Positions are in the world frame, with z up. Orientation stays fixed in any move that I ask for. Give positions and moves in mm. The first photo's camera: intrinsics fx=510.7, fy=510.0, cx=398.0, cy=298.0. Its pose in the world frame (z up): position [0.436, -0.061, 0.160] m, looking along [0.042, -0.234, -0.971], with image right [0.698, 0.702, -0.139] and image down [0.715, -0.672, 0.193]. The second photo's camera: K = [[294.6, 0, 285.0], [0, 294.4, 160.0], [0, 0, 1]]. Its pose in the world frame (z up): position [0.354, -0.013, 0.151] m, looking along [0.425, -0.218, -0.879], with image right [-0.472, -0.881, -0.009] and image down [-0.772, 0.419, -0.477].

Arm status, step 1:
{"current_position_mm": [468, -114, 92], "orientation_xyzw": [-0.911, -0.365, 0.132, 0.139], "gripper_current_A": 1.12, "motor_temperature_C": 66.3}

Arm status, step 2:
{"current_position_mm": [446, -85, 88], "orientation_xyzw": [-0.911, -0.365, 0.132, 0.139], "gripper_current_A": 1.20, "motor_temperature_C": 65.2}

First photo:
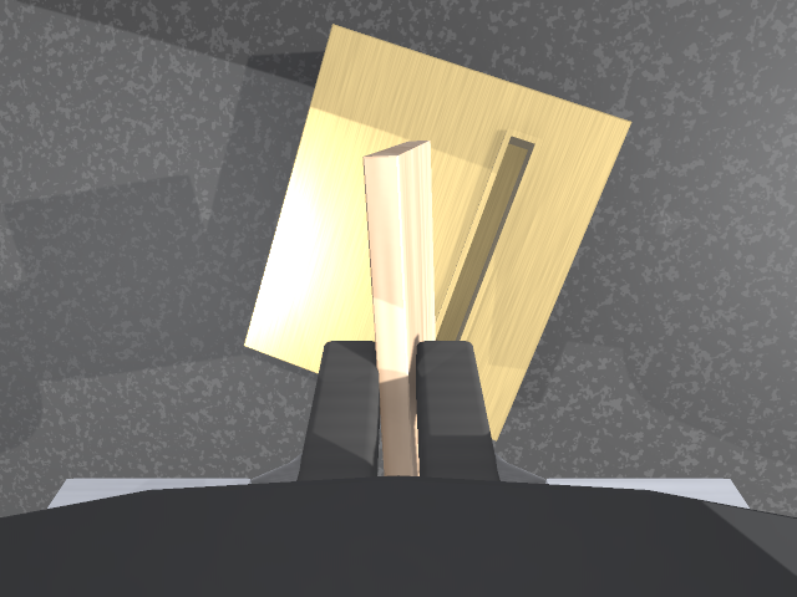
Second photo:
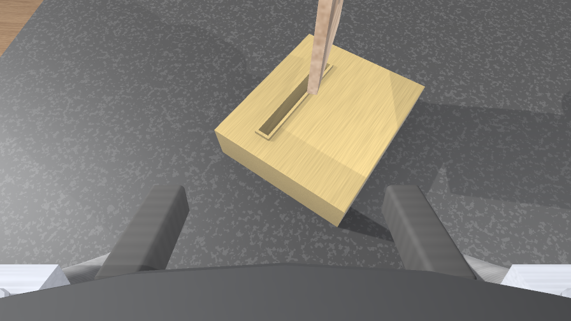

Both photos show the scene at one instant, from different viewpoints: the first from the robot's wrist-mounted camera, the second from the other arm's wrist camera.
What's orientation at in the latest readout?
[-0.911, -0.365, 0.132, 0.139]
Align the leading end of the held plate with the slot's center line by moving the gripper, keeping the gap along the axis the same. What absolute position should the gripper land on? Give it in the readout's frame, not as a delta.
[452, -74, 88]
